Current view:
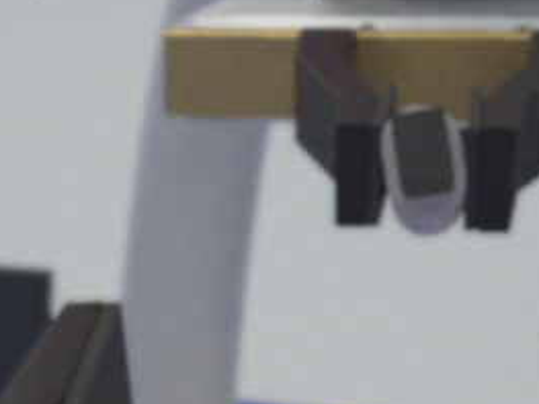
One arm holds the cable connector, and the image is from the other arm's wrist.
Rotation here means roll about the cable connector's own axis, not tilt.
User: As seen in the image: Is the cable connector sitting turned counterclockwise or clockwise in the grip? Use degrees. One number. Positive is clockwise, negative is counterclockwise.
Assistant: -12
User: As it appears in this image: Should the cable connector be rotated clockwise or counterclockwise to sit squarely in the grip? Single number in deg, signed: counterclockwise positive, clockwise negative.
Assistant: -12
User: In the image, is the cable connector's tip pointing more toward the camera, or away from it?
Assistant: toward
